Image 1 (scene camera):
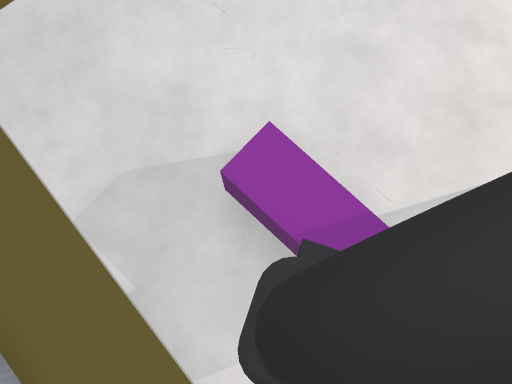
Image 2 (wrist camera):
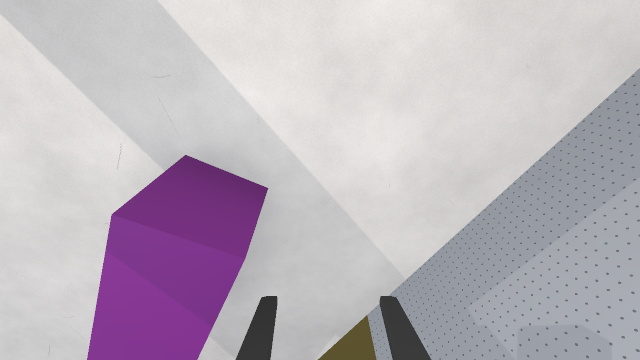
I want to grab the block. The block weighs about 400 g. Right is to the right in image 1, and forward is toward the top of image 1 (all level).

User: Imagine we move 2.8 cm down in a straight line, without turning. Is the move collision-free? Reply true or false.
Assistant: true
